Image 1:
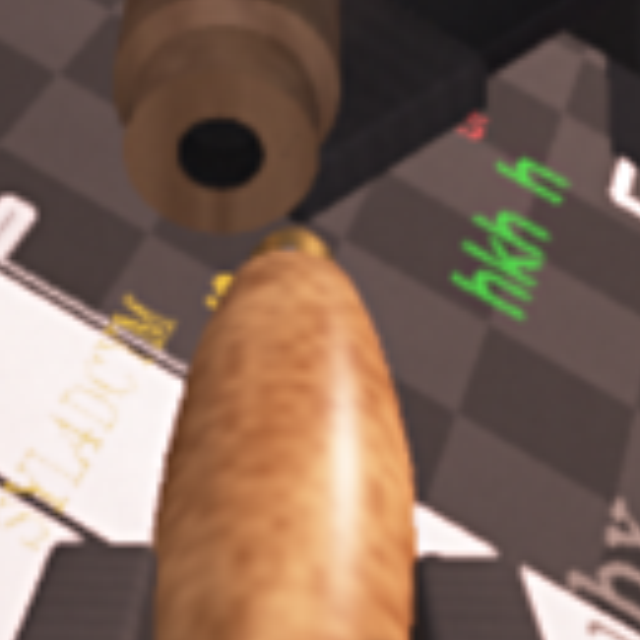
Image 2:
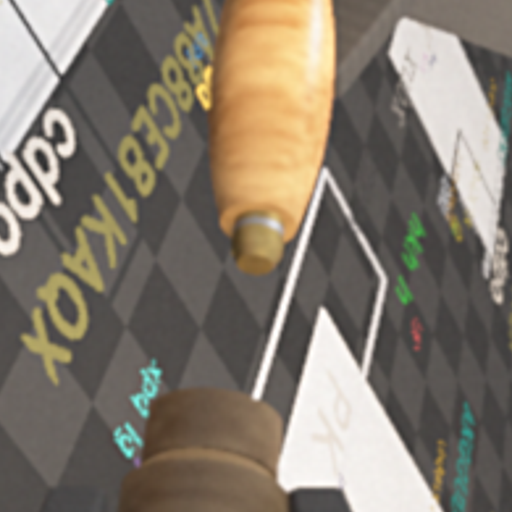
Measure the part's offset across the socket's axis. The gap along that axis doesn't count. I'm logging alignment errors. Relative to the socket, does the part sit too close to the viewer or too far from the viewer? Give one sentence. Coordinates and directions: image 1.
It sits too close to the viewer.
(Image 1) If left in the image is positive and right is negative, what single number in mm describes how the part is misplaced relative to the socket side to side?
-5 mm
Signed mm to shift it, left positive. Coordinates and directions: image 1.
5 mm
